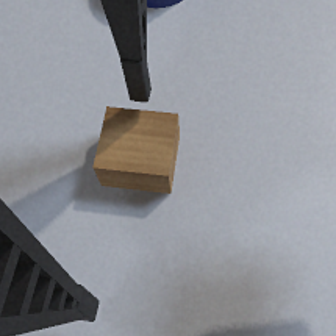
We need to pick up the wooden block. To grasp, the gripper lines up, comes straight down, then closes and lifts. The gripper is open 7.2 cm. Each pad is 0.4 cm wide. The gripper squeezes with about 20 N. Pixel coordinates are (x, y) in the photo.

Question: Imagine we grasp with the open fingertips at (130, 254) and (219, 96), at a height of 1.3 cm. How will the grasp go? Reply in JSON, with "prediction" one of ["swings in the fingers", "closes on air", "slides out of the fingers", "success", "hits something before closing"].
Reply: {"prediction": "slides out of the fingers"}
